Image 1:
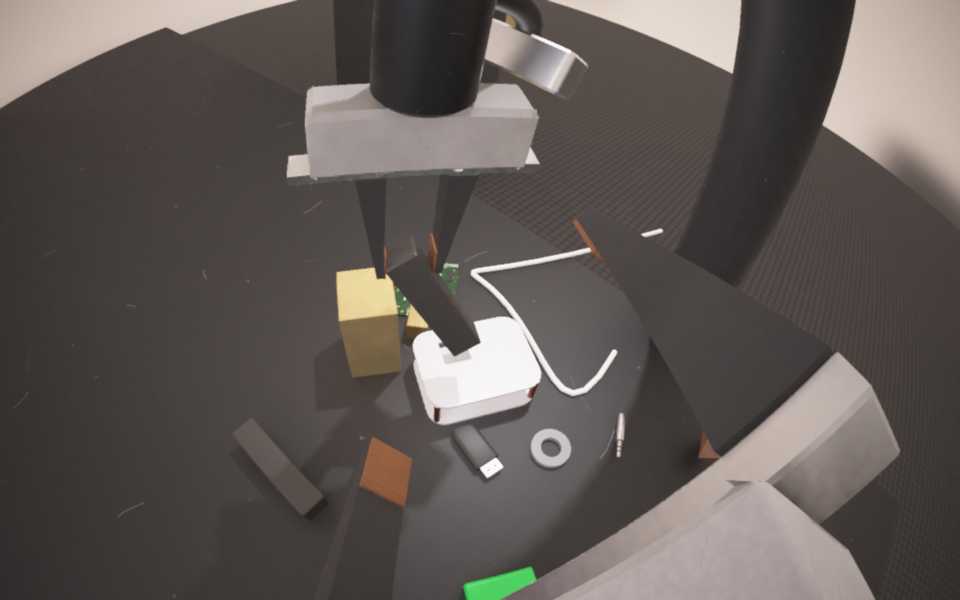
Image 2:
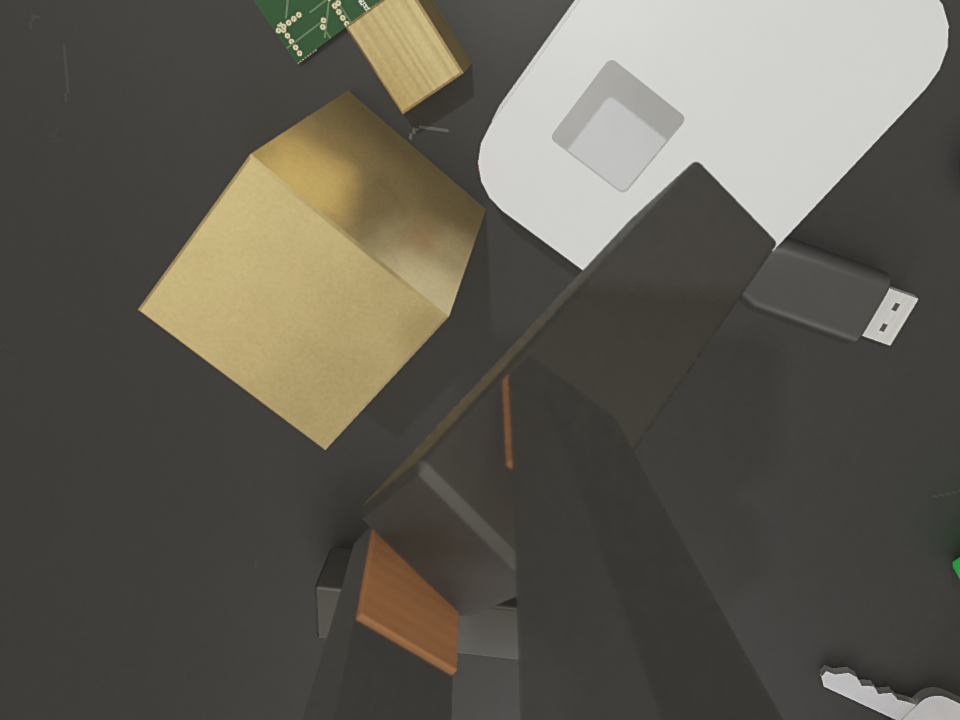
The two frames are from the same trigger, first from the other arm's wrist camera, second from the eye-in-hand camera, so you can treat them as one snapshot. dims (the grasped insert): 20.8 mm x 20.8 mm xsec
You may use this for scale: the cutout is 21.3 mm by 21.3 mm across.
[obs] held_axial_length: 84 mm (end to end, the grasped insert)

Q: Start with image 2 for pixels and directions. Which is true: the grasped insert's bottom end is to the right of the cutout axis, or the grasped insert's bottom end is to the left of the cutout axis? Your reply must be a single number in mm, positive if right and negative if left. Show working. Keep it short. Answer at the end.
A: Leading end at (701, 230), cutout at (617, 128)
Gap along the axis ≈ 38.4 mm
Pushed straight in, it lands at (680, 179)
Its miss has a component of 66.8 px right
Scale that way ≈ 4.59 px/mm
Offset = 66.8 / 4.59 = 14.6 mm
So: 14.6
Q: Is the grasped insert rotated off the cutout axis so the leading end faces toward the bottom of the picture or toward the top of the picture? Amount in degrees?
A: Up, 14°
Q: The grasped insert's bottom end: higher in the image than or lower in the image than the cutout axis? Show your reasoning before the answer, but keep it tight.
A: Leading end at (701, 230), cutout at (617, 128)
Gap along the axis ≈ 38.4 mm
Pushed straight in, it lands at (680, 179)
Its miss has a component of 49.8 px toward the bottom of the picture
Scale that way ≈ 4.57 px/mm
Offset = 49.8 / 4.57 = 10.9 mm
So: Lower
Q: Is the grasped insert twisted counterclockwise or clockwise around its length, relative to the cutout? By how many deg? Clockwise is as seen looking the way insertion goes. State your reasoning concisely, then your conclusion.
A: Across its leading end, its midline runs from (666, 194) to (736, 265)
Matched to the cutout, that would run from (664, 196) to (738, 264)
So it's rolled about 3° clockwise
So: Clockwise, 3°
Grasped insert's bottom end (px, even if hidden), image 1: (465, 340)
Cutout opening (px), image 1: (454, 350)
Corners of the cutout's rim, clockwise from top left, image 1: (437, 342), (463, 337), (472, 359), (445, 365)
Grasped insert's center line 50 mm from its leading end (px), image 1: (428, 292)
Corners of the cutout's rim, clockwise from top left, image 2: (610, 56), (687, 118), (623, 195), (549, 138)
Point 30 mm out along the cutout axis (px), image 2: (623, 158)
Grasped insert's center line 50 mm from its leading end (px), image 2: (571, 390)
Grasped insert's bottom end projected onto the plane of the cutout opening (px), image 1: (461, 370)
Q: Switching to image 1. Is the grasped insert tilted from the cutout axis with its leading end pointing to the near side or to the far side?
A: Near side
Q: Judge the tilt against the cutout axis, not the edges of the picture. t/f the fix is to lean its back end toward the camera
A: true
